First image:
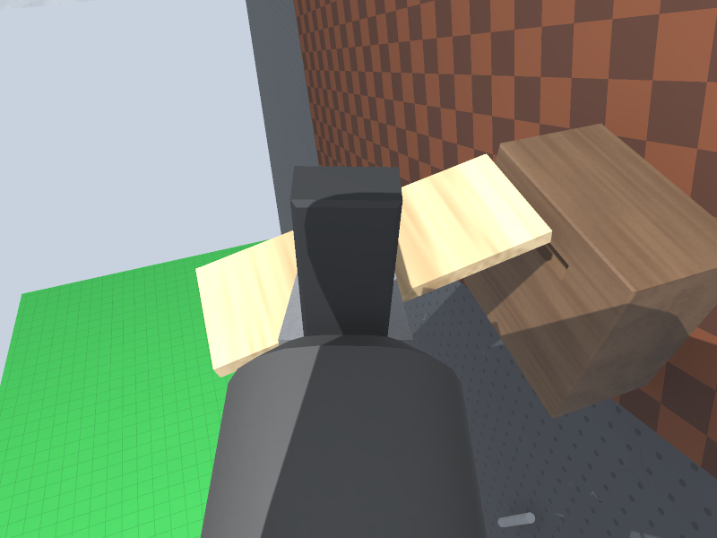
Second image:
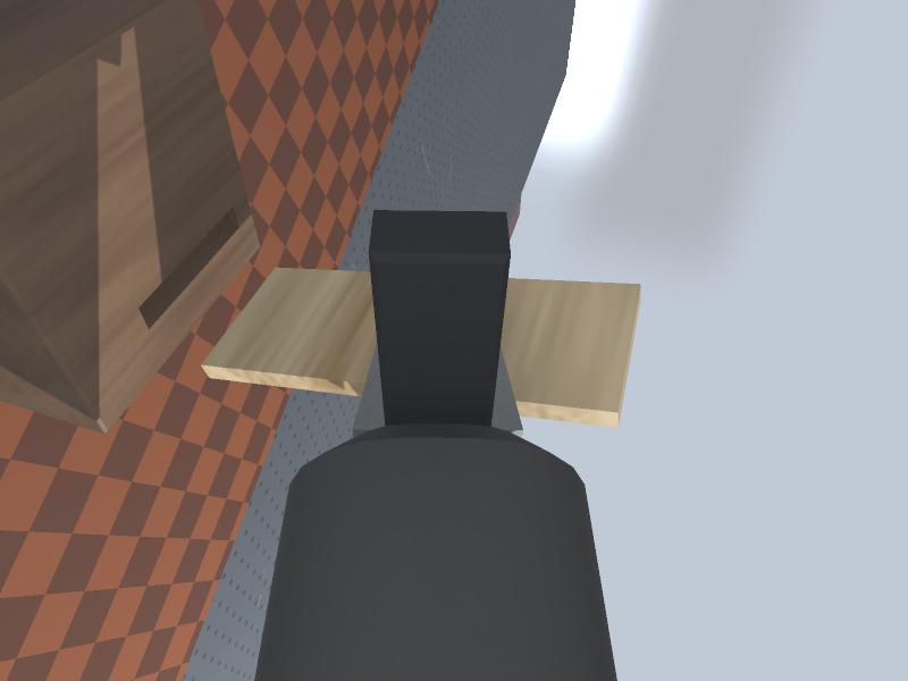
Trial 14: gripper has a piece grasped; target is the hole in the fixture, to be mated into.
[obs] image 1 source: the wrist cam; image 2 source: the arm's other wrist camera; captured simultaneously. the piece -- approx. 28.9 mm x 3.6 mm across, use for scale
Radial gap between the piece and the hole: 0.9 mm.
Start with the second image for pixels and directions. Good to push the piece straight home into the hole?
No. Swing the piece's rear end 9 deg down in the image and 10 deg away from the camera, pivoting on its leading end. Move the piece 8.0 mm up in the image and 10.3 mm toward the camera. Then push it straight in.
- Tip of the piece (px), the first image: (517, 194)
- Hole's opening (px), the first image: (529, 230)
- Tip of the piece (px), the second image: (243, 319)
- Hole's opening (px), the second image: (193, 263)
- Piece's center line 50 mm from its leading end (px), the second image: (477, 338)
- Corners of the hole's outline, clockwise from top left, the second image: (233, 206), (239, 227), (148, 329), (138, 307)
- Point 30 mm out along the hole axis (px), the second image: (339, 300)
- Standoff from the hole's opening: 7.1 mm
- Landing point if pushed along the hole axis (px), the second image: (212, 310)
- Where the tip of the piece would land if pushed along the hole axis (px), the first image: (543, 188)

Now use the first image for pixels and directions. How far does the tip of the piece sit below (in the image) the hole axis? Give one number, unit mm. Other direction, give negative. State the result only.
-9.1

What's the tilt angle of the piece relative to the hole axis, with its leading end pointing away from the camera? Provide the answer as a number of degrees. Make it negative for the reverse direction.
-10

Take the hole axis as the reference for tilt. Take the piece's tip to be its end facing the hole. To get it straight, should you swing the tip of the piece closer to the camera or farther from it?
farther
